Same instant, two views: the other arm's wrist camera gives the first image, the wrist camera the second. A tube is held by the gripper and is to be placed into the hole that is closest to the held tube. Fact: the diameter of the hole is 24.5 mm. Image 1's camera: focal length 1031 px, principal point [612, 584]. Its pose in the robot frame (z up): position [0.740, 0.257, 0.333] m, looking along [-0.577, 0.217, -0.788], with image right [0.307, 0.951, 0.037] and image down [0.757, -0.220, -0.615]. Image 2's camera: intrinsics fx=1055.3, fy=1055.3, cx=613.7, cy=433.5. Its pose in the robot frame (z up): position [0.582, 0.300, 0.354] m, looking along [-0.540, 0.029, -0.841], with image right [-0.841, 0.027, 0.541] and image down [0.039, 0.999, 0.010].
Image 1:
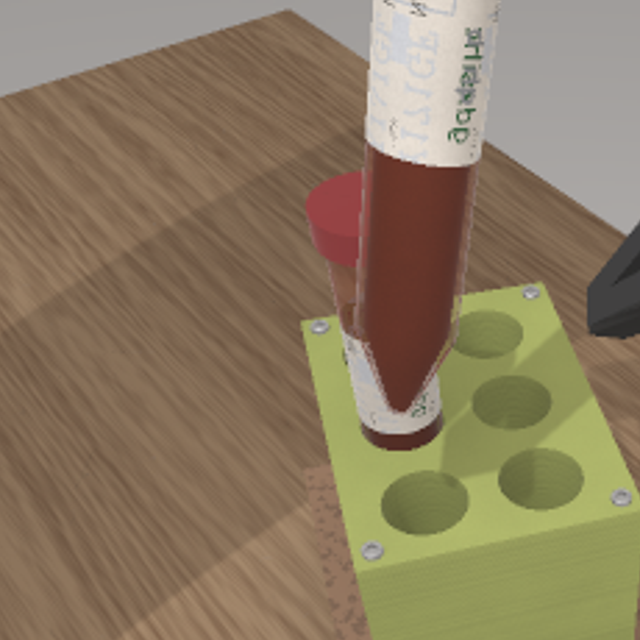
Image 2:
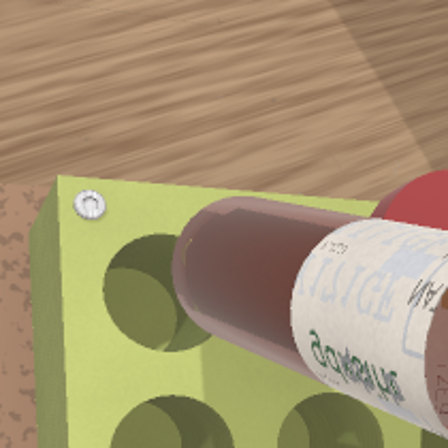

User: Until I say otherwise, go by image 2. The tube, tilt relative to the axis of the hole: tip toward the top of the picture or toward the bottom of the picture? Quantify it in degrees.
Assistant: 13 degrees up
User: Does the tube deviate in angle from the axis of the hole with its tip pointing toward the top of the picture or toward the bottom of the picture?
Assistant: up
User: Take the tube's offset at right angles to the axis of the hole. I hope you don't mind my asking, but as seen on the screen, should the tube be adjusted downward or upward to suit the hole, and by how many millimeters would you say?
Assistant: Downward, 2.9 mm
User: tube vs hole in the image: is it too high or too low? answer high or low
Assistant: high
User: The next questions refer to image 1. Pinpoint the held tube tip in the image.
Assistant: [398, 408]
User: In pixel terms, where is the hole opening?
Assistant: [425, 502]
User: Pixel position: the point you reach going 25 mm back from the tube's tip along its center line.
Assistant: [407, 316]
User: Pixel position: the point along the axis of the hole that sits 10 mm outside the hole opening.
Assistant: [421, 477]
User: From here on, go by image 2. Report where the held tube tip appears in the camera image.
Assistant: [197, 255]
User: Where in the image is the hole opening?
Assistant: [167, 293]
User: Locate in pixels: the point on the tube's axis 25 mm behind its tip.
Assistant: [255, 272]
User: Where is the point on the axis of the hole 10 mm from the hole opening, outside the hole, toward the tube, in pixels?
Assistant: [176, 287]
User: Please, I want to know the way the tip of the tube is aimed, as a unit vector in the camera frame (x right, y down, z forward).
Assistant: [-0.65, -0.23, 0.72]
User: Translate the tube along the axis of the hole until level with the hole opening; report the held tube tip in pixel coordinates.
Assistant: [161, 278]
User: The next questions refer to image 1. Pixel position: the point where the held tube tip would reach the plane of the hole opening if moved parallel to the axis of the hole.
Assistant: [415, 507]
